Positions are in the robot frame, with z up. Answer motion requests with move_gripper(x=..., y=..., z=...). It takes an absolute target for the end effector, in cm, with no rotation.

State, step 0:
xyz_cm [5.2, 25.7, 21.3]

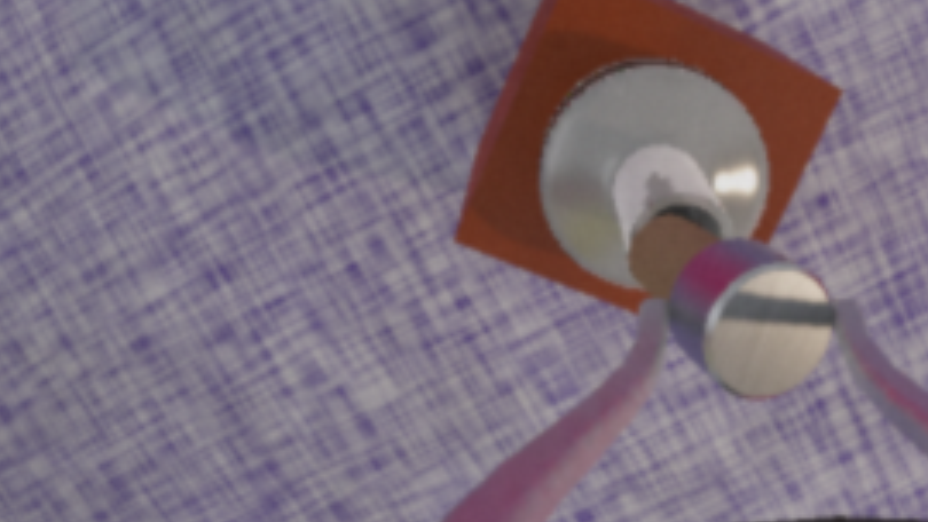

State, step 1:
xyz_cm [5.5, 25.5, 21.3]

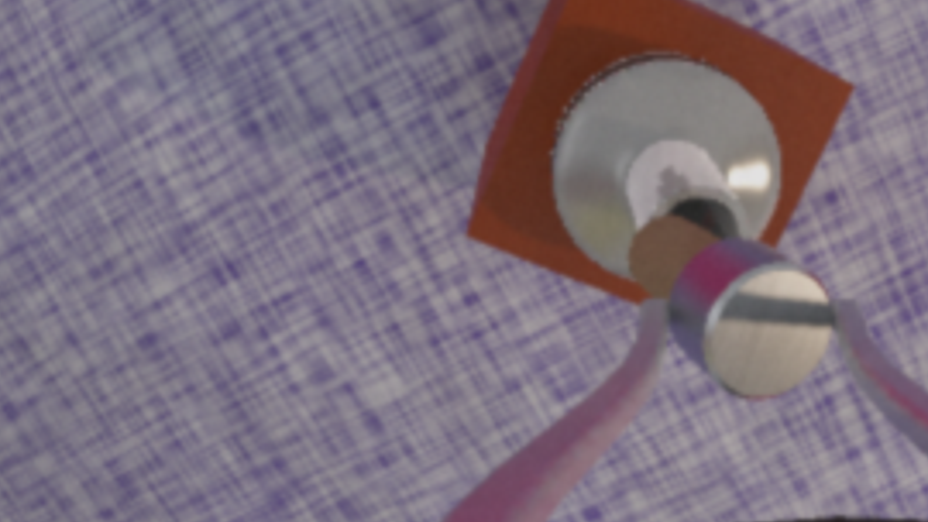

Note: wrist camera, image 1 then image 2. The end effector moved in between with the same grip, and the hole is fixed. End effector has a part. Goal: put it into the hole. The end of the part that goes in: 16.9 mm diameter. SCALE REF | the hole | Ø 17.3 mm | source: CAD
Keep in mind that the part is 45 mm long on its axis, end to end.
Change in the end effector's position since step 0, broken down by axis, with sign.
[0.3, -0.2, 0.0]

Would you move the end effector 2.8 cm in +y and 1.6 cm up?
move_gripper(x=5.5, y=28.3, z=22.9)
